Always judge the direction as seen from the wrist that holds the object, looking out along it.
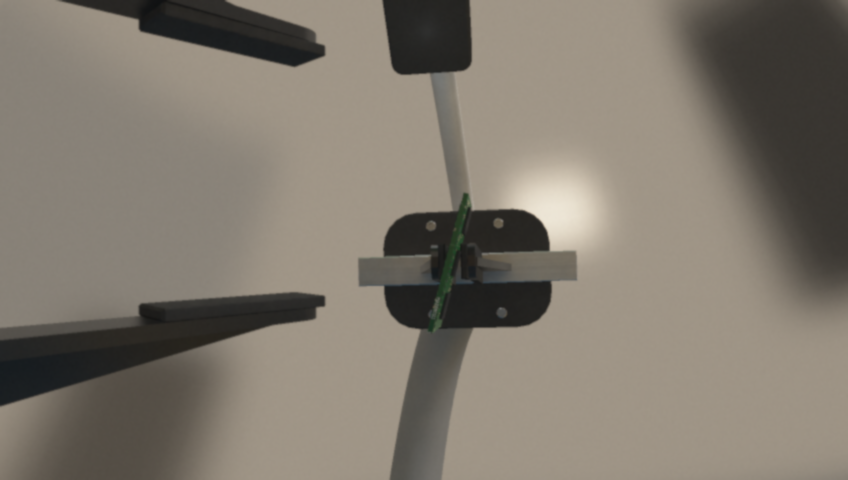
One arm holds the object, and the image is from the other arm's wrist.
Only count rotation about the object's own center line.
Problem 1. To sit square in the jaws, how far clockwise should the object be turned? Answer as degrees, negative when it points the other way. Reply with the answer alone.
16
